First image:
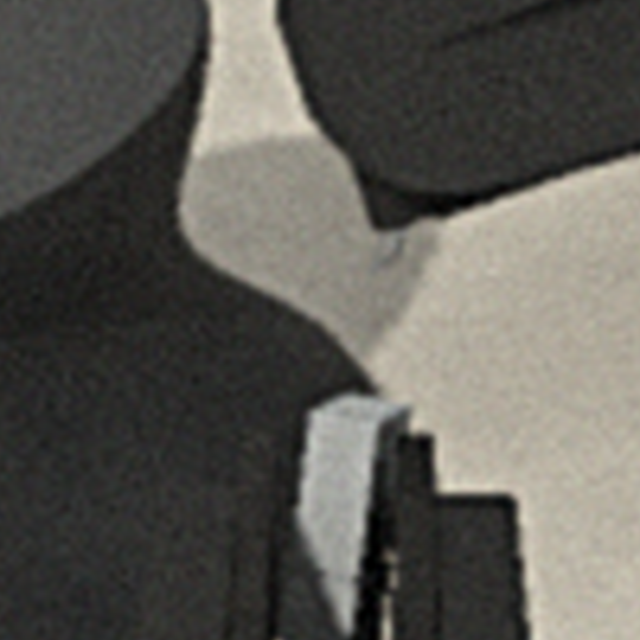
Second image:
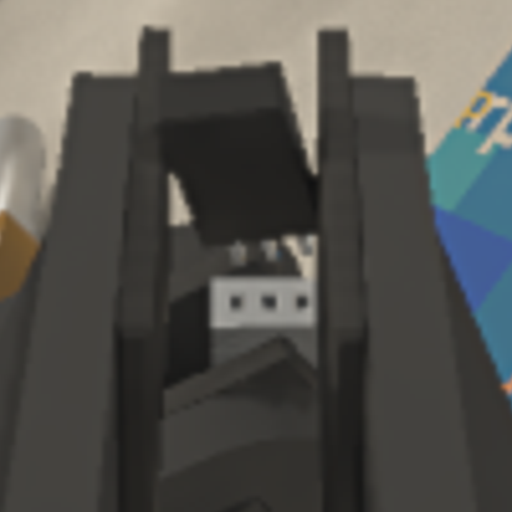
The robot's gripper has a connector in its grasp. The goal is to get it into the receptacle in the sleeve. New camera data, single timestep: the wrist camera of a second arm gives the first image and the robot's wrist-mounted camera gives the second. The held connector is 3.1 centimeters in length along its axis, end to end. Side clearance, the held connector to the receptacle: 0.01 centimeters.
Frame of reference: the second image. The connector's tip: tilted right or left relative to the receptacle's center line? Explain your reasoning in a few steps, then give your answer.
Tip at (272, 254)
30 mm back along its center line: (219, 98)
If it were straight, that would be at (278, 39)
The difference has a component of 57.3 px left
At about 15.08 px/mm, that's 57.3 / 15.08 = 3.8 mm
Its tail end leans asin(3.8 / 30) = 7° that way, so its tip points right
So: right

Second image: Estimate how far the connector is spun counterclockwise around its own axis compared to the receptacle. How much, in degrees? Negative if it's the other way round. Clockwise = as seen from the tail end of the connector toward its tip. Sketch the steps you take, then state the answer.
Across its tip, its midline runs from (234, 258) to (311, 250)
Matched to the receptacle, that would run from (234, 257) to (311, 251)
So it's rolled about 2° counterclockwise
So: 2

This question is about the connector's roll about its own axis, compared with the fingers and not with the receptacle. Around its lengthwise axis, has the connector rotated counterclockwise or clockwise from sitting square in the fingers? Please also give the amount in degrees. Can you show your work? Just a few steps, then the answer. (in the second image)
Across its tip, its midline runs from (234, 258) to (311, 250)
Square in the fingers, that would run from (234, 255) to (311, 252)
So it's rolled about 4° counterclockwise
So: counterclockwise, 4°

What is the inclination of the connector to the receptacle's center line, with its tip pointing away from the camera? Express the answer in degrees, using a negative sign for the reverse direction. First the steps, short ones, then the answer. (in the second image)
If it were straight, the connector would be seen about 27° from end-on
It's seen about 20° from end-on
Its tail end leans 27 - 20 = 7° towards the camera, so its tip points away from the camera
So: 7
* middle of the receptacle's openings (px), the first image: (363, 408)
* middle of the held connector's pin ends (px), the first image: (386, 264)
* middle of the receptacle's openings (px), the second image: (270, 302)
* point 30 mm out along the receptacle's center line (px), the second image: (275, 100)
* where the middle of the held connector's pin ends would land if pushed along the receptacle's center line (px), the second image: (271, 305)
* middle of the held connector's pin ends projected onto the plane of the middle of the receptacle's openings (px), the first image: (368, 409)
